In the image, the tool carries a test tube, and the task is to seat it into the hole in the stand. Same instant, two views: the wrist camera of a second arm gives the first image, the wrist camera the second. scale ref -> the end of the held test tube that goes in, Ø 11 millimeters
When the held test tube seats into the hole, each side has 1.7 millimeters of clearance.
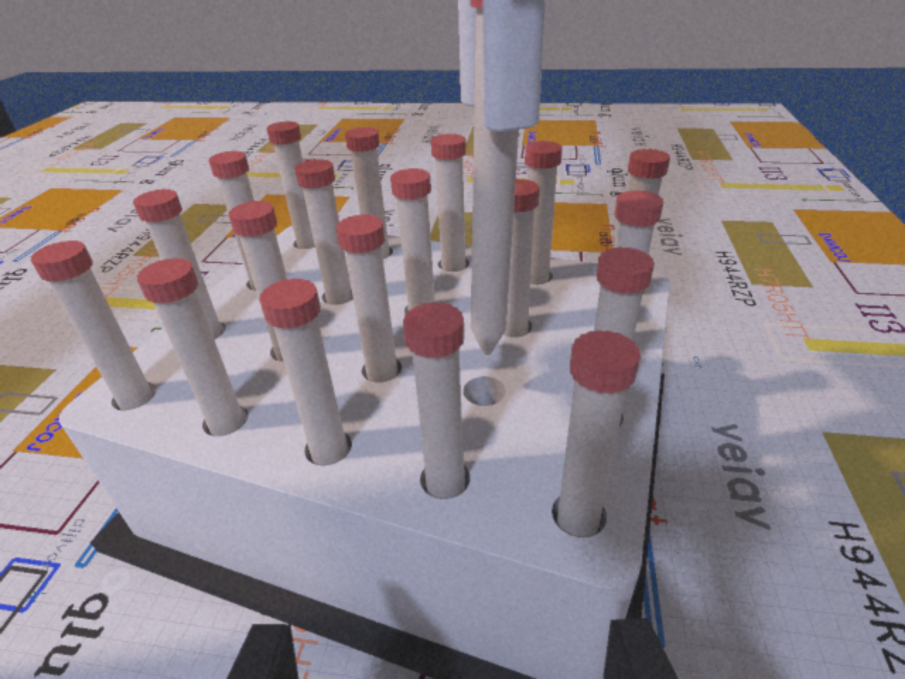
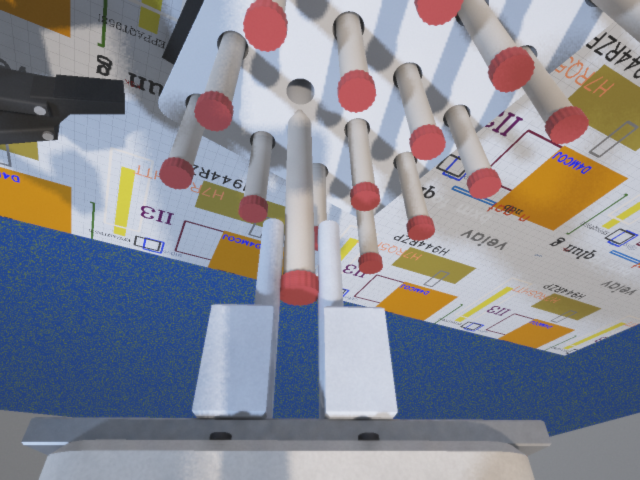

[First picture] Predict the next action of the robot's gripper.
It's lined up and straight, so guide it straight in.
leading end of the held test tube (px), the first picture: [487, 352]
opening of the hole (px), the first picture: [484, 390]
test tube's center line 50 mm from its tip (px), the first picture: [493, 201]
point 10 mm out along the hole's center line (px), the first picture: [484, 368]
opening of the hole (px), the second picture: [300, 91]
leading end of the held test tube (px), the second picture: [299, 111]
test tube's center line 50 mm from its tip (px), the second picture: [299, 186]
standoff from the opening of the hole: 16.2 mm
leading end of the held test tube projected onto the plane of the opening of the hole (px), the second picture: [300, 93]
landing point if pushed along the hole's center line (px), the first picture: [487, 390]
